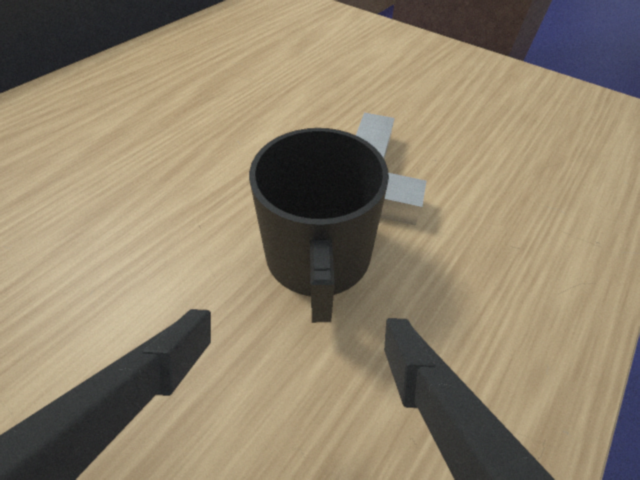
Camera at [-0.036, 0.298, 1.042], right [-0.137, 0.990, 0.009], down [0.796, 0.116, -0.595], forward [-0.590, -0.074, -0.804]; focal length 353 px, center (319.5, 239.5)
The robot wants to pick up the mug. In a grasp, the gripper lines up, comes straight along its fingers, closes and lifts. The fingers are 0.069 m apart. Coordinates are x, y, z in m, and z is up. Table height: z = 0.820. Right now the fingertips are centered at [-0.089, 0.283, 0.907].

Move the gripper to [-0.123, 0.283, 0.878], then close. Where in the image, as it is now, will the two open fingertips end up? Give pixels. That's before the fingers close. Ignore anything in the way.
[246, 288] and [378, 294]

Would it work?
Yes.

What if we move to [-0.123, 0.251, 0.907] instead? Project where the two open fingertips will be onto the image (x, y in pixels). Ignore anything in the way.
[168, 247] and [317, 253]

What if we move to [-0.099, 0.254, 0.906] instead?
[154, 297] and [316, 304]
